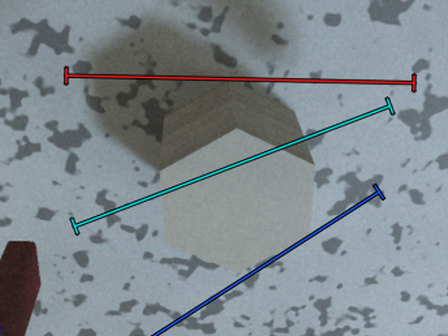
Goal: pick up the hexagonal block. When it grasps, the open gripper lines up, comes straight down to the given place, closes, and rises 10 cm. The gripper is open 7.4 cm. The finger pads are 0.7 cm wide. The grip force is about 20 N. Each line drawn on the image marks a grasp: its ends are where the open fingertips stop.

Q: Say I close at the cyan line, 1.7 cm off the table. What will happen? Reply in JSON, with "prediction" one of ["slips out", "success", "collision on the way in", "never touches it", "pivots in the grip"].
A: {"prediction": "success"}
